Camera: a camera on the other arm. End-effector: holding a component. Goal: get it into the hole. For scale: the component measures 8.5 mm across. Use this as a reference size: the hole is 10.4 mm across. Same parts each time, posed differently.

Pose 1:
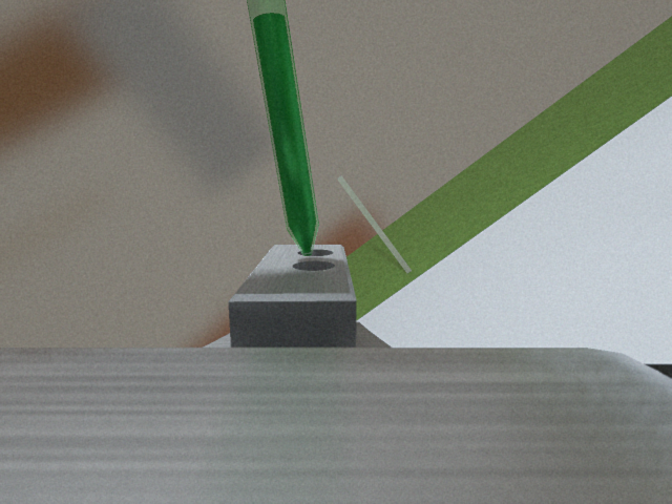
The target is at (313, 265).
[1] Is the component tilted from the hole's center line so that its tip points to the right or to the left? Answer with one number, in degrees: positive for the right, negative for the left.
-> 8

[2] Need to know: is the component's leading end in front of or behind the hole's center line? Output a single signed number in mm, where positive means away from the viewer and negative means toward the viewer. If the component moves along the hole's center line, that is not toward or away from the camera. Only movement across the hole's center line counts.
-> 7.0
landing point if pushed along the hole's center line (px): (307, 259)
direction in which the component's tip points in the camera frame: [0.14, 0.96, 0.24]

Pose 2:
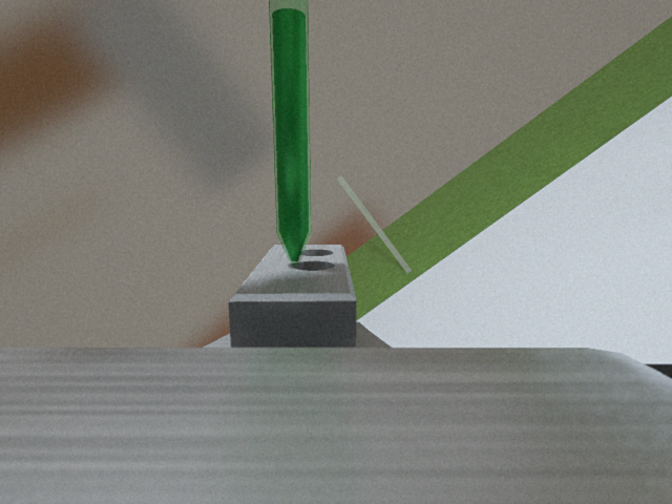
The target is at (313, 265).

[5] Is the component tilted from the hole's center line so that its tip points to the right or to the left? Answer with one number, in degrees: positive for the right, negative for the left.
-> 0

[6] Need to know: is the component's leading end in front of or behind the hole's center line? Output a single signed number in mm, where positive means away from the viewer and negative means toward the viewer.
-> 1.5
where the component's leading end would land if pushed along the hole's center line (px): (294, 264)
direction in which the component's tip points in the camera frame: [0.00, 0.98, 0.19]

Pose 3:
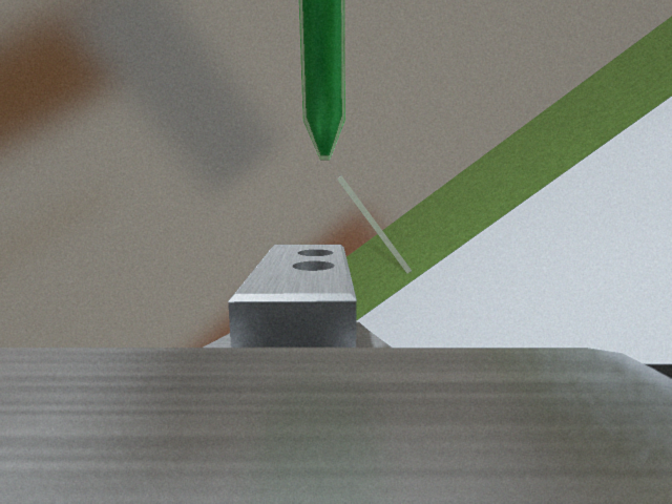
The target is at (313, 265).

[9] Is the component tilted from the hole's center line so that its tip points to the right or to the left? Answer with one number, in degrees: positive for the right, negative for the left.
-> 1

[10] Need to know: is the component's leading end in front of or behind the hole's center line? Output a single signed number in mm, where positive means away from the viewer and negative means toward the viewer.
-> -9.2
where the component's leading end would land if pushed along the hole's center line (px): (325, 275)
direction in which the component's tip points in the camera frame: [0.01, 0.96, 0.29]

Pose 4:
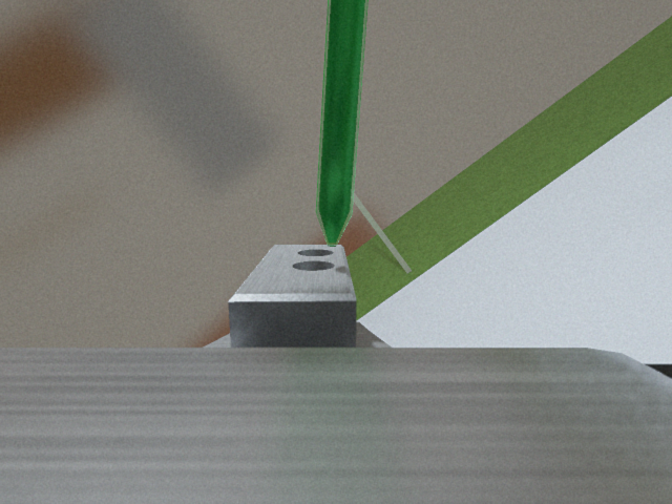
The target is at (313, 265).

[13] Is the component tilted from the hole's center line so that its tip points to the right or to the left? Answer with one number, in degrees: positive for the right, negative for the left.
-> -4

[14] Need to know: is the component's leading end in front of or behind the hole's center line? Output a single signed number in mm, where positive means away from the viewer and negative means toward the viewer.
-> -3.0
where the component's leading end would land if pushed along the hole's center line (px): (331, 268)
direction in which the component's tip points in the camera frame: [-0.07, 0.98, 0.17]

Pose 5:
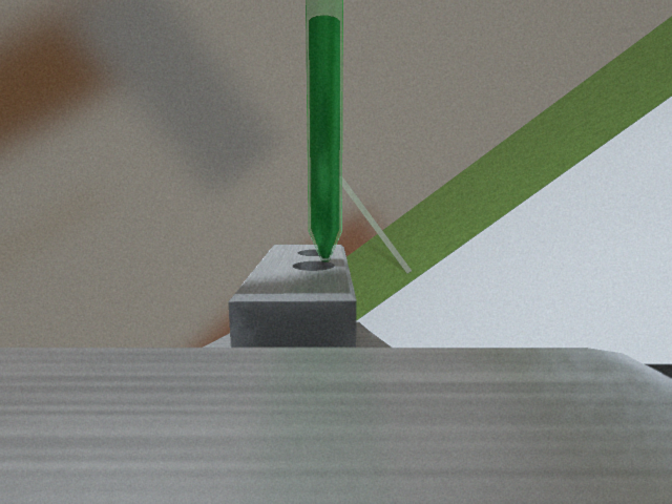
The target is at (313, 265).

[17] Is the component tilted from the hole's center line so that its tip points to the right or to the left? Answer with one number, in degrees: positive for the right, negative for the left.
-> 0

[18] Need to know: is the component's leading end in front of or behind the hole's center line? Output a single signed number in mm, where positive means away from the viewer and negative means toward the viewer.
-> 4.0
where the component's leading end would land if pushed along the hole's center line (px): (325, 261)
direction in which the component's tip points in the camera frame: [0.00, 0.98, 0.19]

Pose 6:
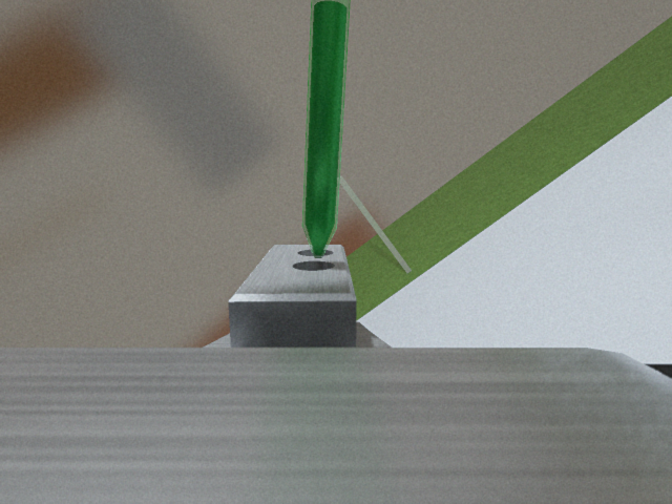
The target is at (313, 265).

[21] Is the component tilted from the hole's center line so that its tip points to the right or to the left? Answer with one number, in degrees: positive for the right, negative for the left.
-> -3

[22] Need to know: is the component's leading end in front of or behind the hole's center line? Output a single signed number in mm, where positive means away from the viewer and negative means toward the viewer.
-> 1.1
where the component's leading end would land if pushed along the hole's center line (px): (318, 264)
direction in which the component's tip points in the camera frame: [-0.06, 0.98, 0.19]

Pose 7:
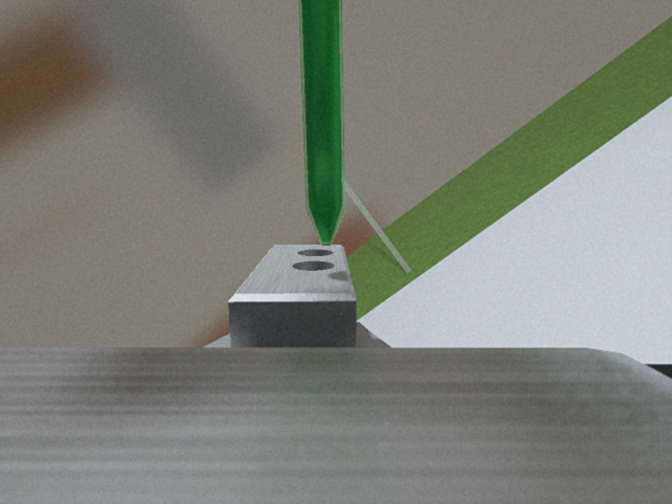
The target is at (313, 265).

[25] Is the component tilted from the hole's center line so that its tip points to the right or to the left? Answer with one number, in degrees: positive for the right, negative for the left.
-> 1

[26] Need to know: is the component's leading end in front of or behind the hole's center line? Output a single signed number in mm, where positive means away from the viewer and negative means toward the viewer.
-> -8.4
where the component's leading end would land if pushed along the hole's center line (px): (326, 274)
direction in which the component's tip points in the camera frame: [0.02, 0.98, 0.20]

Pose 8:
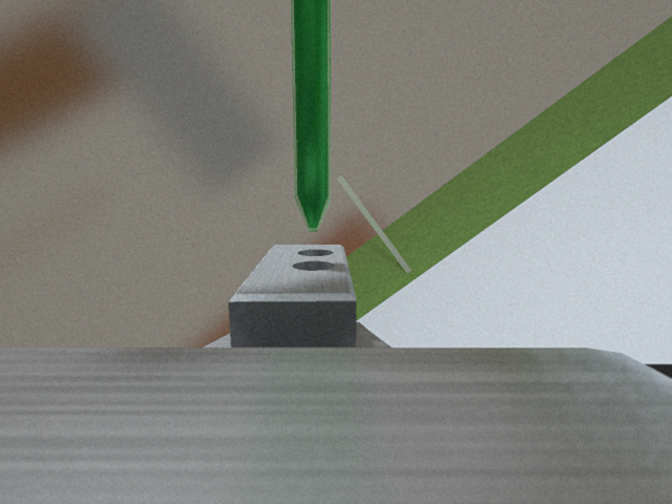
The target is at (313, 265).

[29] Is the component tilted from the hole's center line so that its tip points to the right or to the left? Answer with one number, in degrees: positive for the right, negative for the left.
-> 0

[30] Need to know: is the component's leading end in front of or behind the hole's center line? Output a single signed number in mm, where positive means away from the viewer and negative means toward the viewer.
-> 0.0
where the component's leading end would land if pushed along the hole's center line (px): (313, 265)
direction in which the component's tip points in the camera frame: [0.00, 0.98, 0.19]
